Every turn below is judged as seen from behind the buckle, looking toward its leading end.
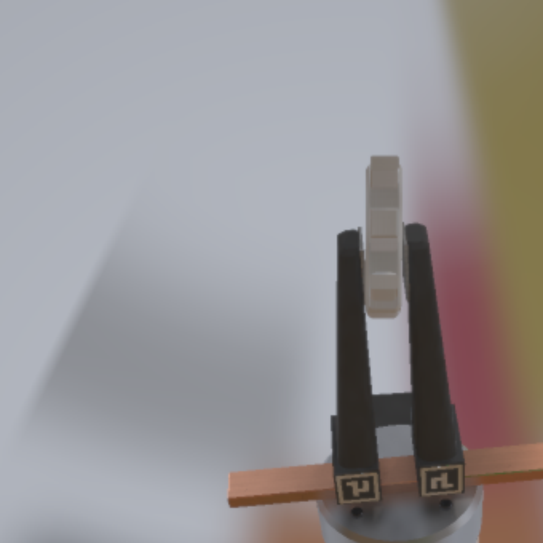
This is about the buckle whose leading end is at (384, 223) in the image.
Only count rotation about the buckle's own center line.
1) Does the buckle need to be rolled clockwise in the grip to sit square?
Yes
